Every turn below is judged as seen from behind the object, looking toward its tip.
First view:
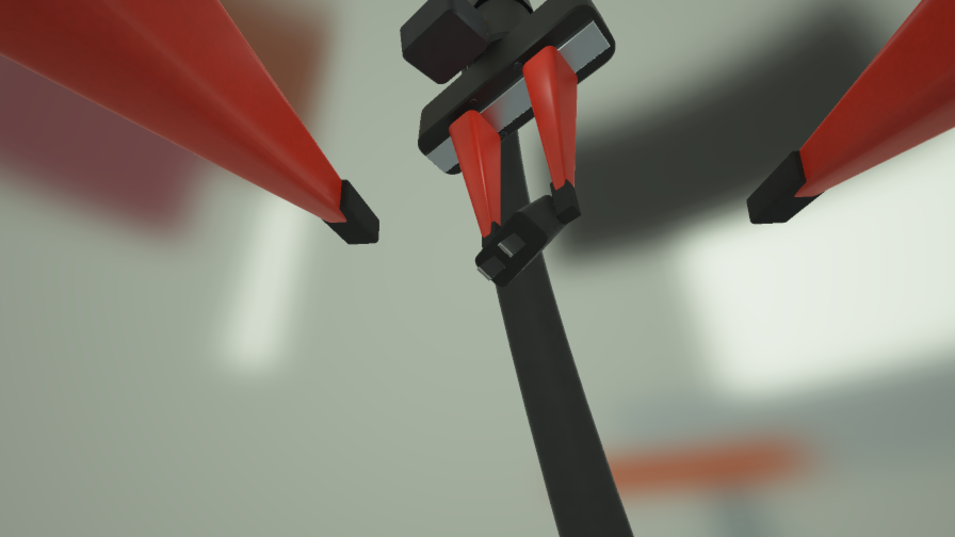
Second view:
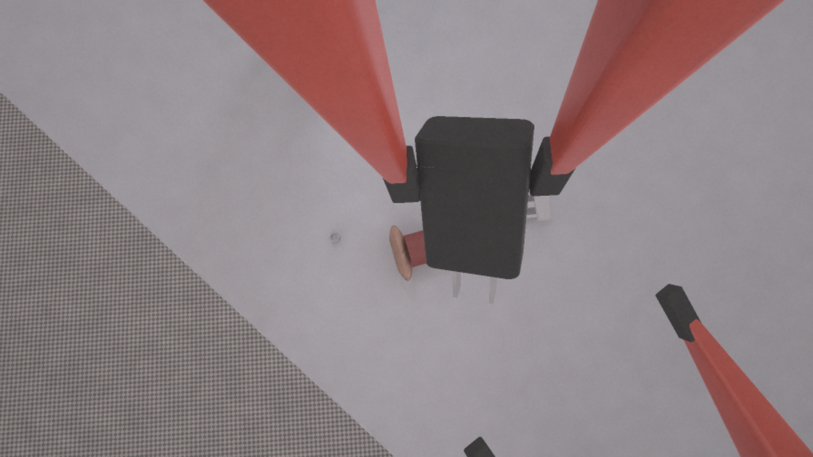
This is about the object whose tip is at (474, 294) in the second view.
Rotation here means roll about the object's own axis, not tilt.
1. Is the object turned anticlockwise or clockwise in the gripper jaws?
Clockwise

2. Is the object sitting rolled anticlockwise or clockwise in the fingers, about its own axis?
Clockwise
